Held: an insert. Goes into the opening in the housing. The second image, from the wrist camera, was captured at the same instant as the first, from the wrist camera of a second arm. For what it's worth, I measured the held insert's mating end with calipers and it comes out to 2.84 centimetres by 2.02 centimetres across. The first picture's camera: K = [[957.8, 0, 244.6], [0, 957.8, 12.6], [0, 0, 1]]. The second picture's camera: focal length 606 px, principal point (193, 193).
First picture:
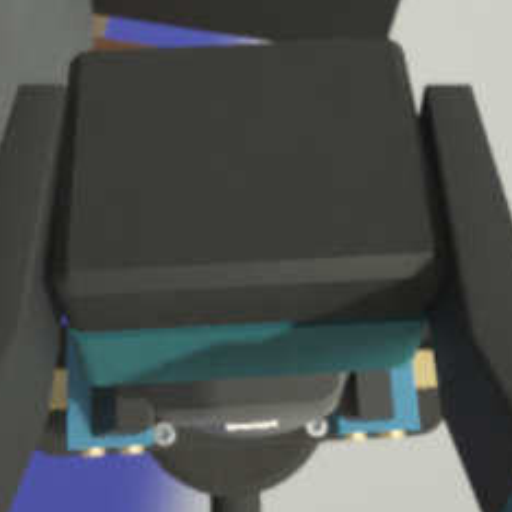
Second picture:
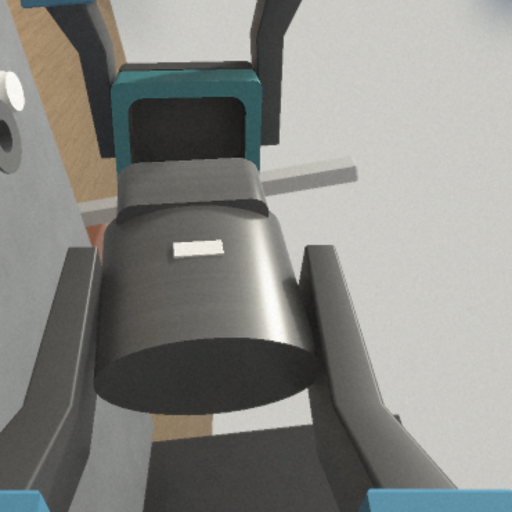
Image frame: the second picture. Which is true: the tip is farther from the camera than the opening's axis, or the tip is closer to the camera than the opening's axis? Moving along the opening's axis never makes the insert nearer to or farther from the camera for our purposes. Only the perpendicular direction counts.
farther

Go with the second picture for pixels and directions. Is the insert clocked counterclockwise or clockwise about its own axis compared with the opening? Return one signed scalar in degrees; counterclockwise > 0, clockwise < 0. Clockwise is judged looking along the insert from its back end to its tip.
0

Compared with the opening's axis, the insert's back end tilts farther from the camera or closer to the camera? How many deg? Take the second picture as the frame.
farther, 12°

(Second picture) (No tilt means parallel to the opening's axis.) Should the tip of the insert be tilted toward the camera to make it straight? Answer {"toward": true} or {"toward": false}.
{"toward": false}
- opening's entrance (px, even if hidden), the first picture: (243, 256)
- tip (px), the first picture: (241, 335)
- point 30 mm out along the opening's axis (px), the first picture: (243, 355)
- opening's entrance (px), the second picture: (187, 138)
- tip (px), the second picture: (188, 198)
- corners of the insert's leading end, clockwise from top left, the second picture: (120, 163), (254, 156), (250, 229), (128, 236)
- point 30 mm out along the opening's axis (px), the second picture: (188, 186)
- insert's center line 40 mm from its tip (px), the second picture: (205, 349)
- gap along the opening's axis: 29.8 mm
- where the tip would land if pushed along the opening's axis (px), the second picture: (187, 149)
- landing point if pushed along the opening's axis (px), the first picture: (242, 234)
